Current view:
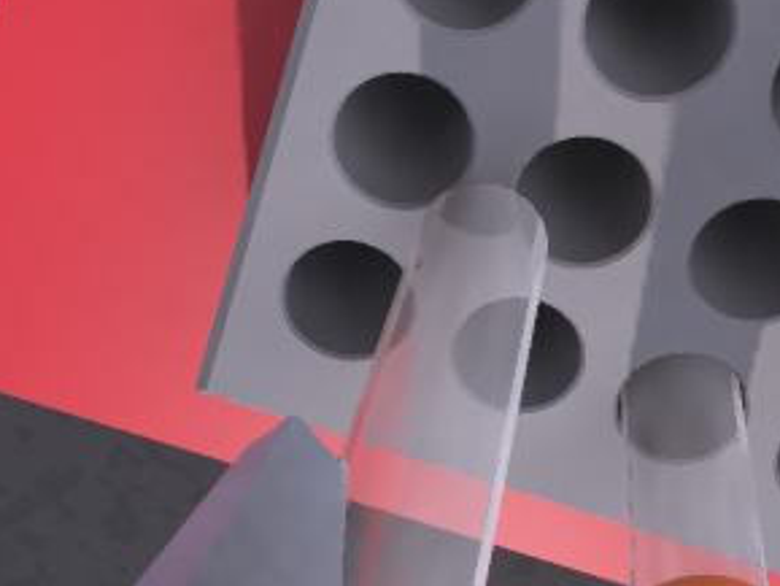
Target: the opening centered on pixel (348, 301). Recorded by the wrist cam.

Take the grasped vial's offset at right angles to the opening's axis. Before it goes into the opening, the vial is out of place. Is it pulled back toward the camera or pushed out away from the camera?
Pulled back
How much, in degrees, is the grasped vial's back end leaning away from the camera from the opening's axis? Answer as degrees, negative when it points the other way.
-2
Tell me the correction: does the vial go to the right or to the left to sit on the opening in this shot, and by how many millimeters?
To the left, 12.6 millimeters
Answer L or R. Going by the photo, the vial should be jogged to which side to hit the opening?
L
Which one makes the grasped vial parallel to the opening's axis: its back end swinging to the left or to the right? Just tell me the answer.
Right
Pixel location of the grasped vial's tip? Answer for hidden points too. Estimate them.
[483, 239]
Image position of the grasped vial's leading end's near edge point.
[494, 185]
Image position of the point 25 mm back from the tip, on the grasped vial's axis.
[451, 359]
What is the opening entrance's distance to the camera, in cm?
17.3 cm
